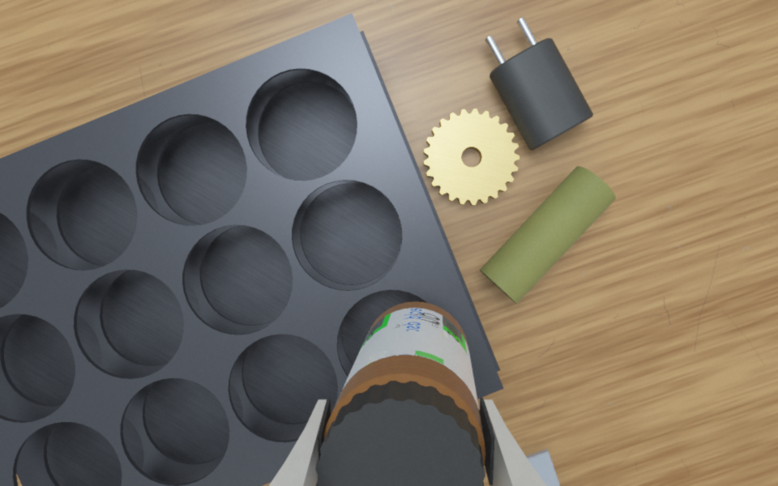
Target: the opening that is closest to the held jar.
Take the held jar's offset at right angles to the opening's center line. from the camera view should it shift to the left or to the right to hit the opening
to the left
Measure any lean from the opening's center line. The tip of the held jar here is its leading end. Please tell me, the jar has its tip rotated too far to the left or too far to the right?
Too far to the right.
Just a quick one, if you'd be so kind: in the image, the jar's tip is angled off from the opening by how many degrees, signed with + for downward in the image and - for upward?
-4°
